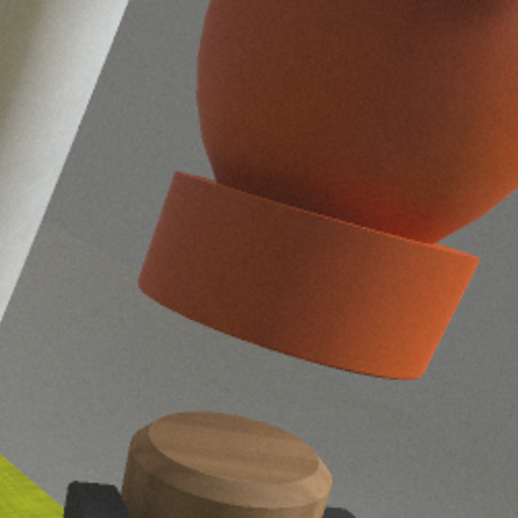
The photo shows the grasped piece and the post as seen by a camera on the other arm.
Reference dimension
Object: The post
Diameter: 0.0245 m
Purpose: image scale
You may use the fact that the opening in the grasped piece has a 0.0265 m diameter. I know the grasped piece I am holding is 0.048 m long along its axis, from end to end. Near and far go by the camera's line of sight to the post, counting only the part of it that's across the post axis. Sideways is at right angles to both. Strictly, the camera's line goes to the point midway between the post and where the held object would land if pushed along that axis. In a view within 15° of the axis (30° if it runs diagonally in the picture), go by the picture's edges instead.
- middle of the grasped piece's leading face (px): (274, 325)
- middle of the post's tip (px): (232, 444)
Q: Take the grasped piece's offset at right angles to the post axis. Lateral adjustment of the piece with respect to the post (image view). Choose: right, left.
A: Left
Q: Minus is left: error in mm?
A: 1.4 mm
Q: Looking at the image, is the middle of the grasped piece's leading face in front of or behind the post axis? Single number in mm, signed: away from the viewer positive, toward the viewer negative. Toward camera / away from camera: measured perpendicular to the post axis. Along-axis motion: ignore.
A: 3.7
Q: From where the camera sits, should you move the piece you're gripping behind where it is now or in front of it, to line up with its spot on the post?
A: In front
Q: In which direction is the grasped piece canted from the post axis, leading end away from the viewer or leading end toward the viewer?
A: toward
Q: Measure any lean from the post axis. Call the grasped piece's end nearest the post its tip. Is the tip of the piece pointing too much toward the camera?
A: Yes
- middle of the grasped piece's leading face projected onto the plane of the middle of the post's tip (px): (246, 436)
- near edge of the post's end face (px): (223, 478)
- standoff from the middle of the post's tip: 14.5 mm
